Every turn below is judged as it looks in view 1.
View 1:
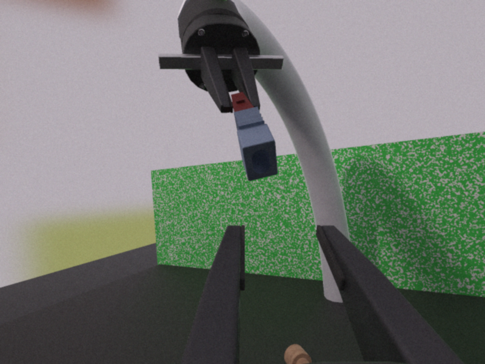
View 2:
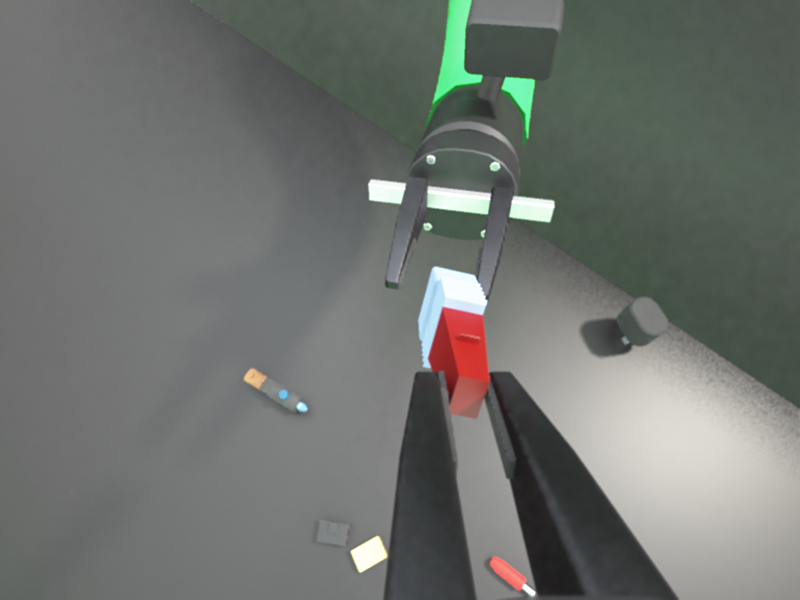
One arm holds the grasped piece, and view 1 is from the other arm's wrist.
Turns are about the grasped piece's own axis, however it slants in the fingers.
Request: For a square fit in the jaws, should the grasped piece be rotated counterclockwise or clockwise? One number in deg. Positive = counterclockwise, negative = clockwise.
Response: -13

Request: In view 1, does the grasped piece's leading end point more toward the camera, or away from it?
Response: Toward

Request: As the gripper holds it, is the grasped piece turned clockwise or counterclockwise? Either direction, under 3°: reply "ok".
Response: Counterclockwise
